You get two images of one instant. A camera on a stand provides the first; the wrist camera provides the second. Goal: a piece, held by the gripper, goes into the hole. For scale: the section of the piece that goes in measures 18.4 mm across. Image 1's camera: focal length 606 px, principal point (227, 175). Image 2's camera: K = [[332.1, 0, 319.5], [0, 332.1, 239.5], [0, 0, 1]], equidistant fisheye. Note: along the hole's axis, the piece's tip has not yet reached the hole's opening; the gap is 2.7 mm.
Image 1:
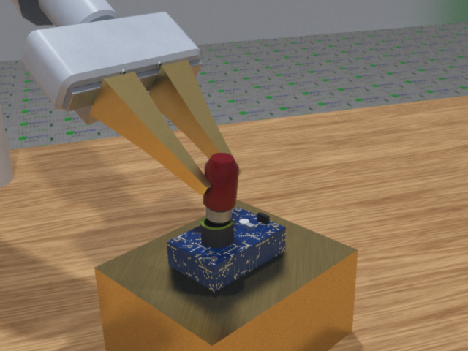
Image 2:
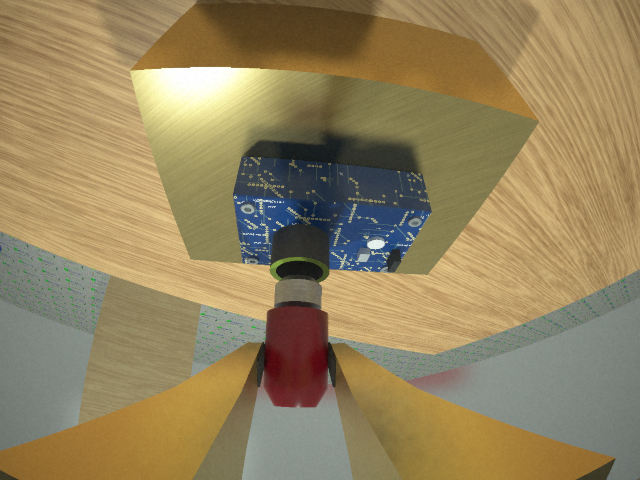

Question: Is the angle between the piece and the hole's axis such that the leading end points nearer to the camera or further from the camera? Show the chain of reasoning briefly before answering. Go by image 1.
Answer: If it were straight, the piece would be seen about 62° from end-on
It's seen about 58° from end-on
Its back end leans 62 - 58 = 4° nearer to the camera, so its leading end points further from the camera
=> Further
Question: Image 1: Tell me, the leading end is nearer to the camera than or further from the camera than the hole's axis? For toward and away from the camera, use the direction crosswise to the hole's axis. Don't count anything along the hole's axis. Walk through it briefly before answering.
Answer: Image 1: leading end at (218, 219), hole at (217, 221)
Image 2: leading end at (298, 280), hole at (299, 272)
Let g be the gap along the axis, d the offset away from image 1's camera, and s the offset to the right in image 1
s ≈ 1.1 mm
In image 1 it looks 1.8 mm out along the axis: 0.88 g + 0.47 d = 1.8
In image 2 it looks 3.2 mm out along the axis: 0.88 g - 0.33 d + 0.33 s = 3.2
Solving: g = 2.7 mm, d = -1.3 mm
=> Nearer
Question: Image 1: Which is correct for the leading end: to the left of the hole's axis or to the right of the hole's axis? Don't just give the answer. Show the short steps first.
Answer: Leading end at (218, 219), hole at (217, 221)
Gap along the axis ≈ 2.7 mm
Pushed straight in, it lands at (218, 222)
Its miss has a component of 1.5 px to the right
Scale that way ≈ 1.39 px/mm
Offset = 1.5 / 1.39 = 1.1 mm
=> Right
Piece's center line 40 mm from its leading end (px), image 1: (221, 169)
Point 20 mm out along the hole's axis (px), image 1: (216, 196)
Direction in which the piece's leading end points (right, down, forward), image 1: [-0.06, 0.88, 0.47]
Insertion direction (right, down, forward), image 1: [0.03, 0.91, 0.40]
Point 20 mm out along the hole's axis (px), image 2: (297, 319)
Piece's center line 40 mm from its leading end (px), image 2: (295, 382)
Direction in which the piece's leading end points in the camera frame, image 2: [0.01, -0.89, 0.45]
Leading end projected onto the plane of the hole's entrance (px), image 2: (299, 274)
